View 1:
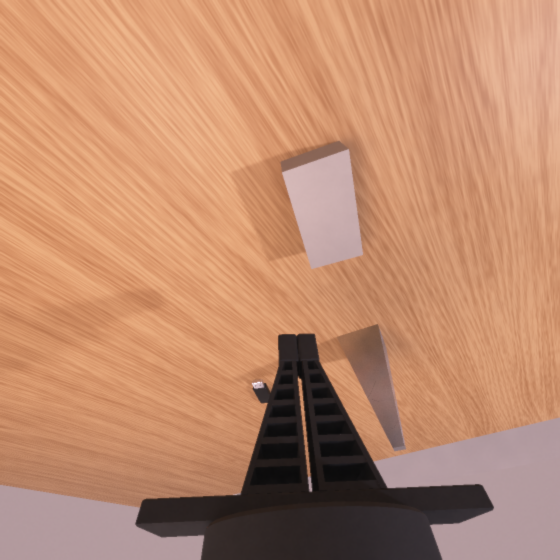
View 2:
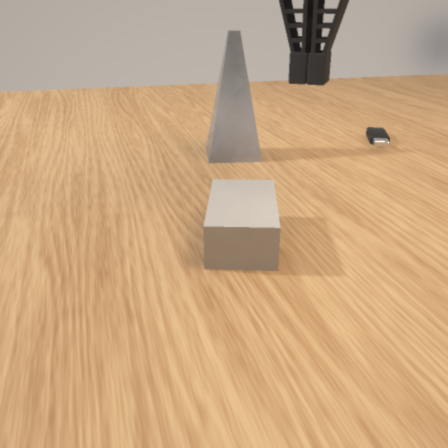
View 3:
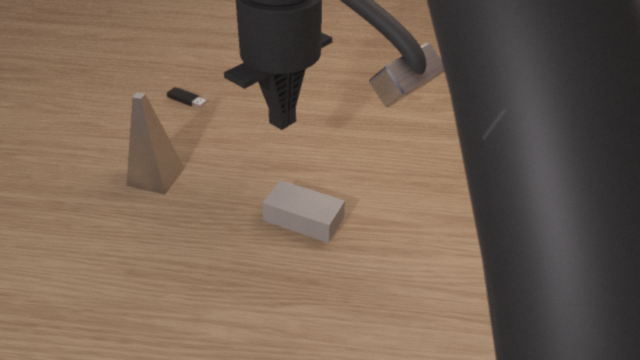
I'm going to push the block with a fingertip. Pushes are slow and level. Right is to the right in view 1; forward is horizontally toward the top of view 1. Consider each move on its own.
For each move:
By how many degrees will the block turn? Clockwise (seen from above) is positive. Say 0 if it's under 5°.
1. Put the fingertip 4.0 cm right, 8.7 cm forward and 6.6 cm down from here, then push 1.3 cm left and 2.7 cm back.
-22
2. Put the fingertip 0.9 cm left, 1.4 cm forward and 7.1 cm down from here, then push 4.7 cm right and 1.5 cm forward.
-52
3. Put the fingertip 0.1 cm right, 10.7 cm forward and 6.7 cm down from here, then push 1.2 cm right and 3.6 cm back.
0
